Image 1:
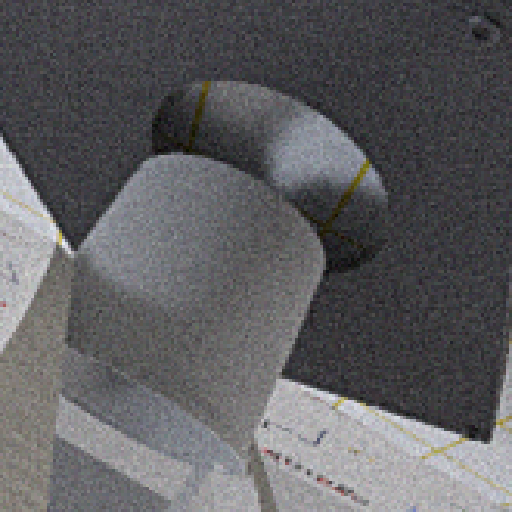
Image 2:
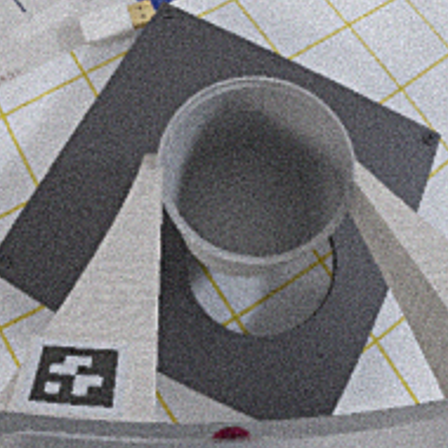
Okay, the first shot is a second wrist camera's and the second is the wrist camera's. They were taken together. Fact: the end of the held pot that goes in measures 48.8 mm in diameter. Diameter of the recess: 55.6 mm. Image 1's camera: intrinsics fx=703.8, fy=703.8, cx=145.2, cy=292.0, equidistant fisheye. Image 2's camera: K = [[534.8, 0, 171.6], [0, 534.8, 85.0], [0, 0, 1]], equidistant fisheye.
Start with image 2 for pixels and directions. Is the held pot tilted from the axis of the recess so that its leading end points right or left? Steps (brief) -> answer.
Leading end at (245, 211)
30 mm back along its center line: (252, 185)
If it were straight, that would be at (259, 188)
The difference has a component of 6.6 px left
At about 3.15 px/mm, that's 6.6 / 3.15 = 2.1 mm
Its rear end leans asin(2.1 / 30) = 4° that way, so its leading end points right
So: Right

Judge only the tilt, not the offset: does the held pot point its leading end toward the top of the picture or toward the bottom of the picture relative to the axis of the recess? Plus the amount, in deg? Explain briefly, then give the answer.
Leading end at (245, 211)
30 mm back along its center line: (252, 185)
If it were straight, that would be at (259, 188)
The difference has a component of 3.2 px toward the top of the picture
At about 3.06 px/mm, that's 3.2 / 3.06 = 1.0 mm
Its rear end leans asin(1.0 / 30) = 2° that way, so its leading end points toward the bottom of the picture
So: Down, 2°

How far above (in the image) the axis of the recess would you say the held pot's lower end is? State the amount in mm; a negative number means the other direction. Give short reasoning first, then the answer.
Leading end at (245, 211), recess at (263, 260)
Gap along the axis ≈ 2.2 mm
Pushed straight in, it lands at (244, 213)
Its miss has a component of 47.3 px toward the top of the picture
Scale that way ≈ 2.67 px/mm
Offset = 47.3 / 2.67 = 17.7 mm
So: 17.7
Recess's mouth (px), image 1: (264, 186)
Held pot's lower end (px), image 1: (226, 227)
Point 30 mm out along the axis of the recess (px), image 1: (196, 295)
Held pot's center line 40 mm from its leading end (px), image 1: (142, 374)
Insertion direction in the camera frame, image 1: [0.51, -0.76, 0.40]
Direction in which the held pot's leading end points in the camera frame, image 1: [0.48, -0.81, 0.35]
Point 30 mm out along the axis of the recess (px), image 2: (280, 245)
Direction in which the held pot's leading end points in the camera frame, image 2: [0.05, 0.49, 0.87]
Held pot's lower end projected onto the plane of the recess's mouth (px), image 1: (230, 220)

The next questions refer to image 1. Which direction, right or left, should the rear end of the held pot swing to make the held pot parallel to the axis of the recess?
Left

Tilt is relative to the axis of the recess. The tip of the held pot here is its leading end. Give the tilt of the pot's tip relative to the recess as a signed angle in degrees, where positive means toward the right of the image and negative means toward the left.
-3°

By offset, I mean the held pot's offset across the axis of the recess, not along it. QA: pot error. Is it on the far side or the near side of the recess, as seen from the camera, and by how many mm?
Far side, 18.6 mm

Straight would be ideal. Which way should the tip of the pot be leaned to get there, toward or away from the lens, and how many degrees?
Away from the lens, 4°

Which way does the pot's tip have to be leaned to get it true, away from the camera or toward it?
Away
